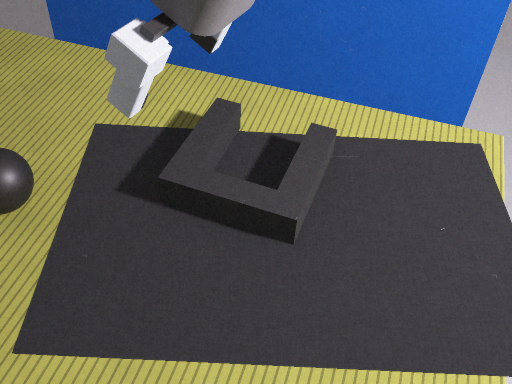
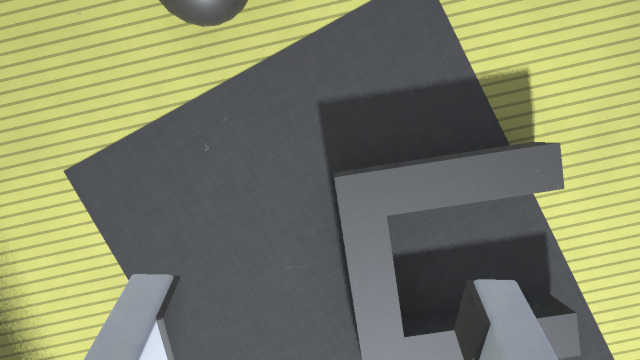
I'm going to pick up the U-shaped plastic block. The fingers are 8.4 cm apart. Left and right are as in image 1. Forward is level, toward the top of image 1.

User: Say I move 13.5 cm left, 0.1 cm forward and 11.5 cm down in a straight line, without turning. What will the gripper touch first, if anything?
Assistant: Nothing
